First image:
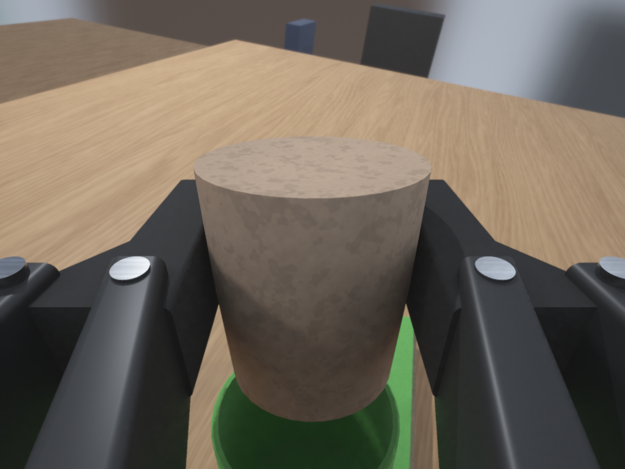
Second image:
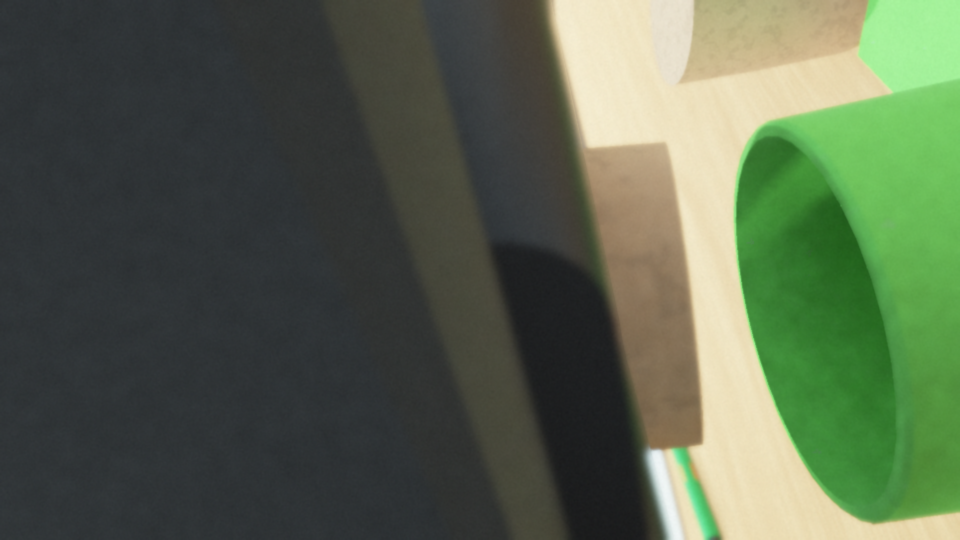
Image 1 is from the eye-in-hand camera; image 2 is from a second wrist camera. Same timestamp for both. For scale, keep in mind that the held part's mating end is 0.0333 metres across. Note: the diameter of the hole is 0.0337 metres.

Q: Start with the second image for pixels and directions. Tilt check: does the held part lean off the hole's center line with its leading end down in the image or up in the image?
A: Down
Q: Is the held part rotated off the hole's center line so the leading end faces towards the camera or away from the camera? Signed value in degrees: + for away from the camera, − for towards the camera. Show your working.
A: If it were straight, the held part would be seen about 81° from end-on
It's seen about 87° from end-on
Its rear end leans 87 - 81 = 6° away from the camera, so its leading end points towards the camera
Answer: -6
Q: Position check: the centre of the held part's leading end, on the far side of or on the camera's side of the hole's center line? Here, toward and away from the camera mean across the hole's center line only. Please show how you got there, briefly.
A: The second image: leading end at [681, 291], hole at [796, 316]
The first image: leading end at [312, 356], hole at [305, 409]
Let g be the gap along the axis, d the offset away from the second image's camera, and s the offset downward in the second image
s ≈ -4.3 mm
In the second image it looks 9.6 mm out along the axis: 0.95 g + 0.3 d + 0.01 s = 9.6
In the first image it looks 1.4 mm across the axis (right is positive): -0.62 d - 0.79 s = 1.4
Solving: g = 9.1 mm, d = 3.2 mm
Answer: Far side
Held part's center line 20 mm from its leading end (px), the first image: [312, 266]
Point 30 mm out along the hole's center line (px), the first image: [303, 292]
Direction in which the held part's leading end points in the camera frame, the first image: [0.00, 0.91, 0.42]
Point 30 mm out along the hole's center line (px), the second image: [482, 372]
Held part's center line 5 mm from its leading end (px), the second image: [630, 296]
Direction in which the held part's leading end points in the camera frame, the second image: [0.96, -0.11, -0.25]
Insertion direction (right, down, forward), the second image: [0.97, -0.20, -0.13]
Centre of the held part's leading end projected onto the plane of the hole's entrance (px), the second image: [774, 273]
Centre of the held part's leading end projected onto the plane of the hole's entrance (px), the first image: [312, 386]
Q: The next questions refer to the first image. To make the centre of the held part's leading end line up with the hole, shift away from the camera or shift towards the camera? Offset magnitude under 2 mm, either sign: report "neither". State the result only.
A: Towards
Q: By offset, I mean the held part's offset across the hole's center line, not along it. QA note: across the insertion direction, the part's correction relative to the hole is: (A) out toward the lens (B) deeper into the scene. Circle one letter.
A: A
